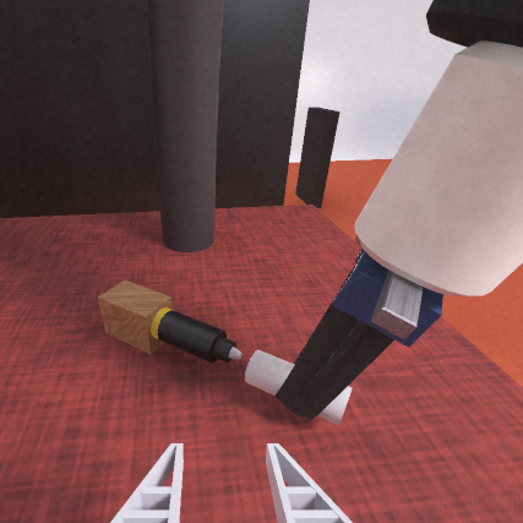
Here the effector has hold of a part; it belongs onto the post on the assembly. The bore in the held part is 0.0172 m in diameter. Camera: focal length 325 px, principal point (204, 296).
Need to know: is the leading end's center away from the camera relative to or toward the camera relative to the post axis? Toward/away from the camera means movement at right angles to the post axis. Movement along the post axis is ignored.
toward
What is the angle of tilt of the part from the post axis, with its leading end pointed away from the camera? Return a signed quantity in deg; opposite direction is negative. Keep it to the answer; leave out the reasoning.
0
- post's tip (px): (240, 356)
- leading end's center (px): (252, 365)
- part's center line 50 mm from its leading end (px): (335, 402)
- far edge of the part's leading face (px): (256, 367)
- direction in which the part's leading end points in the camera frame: [-0.84, -0.30, 0.45]
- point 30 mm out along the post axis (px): (284, 374)
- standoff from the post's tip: 11.6 mm
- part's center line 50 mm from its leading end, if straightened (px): (335, 401)
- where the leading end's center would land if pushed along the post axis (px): (235, 358)
